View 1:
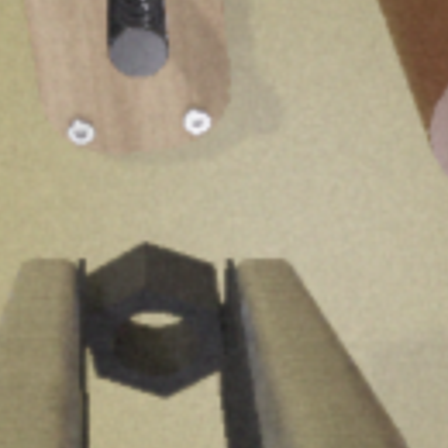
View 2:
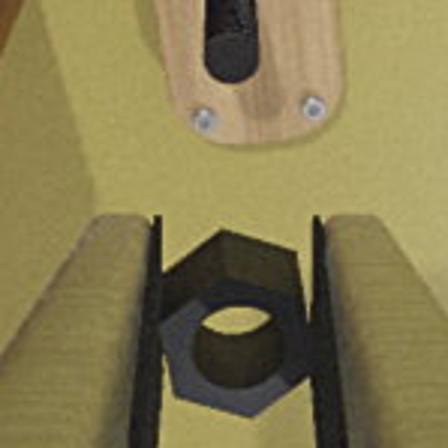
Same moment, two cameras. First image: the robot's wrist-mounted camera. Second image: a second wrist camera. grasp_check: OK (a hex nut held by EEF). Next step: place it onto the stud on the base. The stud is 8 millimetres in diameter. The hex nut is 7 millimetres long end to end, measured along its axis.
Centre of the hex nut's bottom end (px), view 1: (155, 294)
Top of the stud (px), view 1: (138, 53)
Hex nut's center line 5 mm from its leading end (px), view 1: (155, 331)
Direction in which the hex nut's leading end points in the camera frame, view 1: [0.09, -0.51, 0.86]
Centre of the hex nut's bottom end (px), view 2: (234, 294)
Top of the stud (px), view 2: (231, 60)
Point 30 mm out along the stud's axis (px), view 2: (233, 199)
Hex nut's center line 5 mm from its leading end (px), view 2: (237, 333)
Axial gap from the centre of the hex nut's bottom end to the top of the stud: 44.3 mm
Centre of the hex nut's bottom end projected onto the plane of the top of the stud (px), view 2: (231, 59)
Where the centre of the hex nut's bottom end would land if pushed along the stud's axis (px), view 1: (138, 54)
